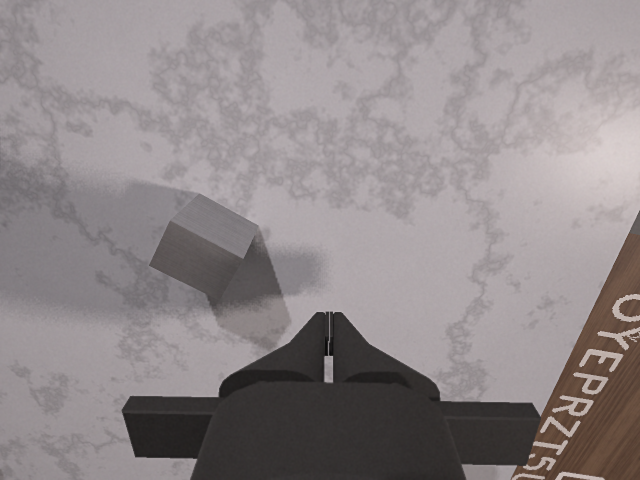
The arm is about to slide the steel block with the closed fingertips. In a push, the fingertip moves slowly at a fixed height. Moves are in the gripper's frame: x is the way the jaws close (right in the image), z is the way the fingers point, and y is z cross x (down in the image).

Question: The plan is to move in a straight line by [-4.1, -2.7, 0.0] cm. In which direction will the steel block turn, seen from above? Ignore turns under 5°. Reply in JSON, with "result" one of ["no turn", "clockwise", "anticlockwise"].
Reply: {"result": "no turn"}

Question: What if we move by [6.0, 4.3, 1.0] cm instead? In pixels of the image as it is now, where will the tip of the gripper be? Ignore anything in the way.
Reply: [455, 384]
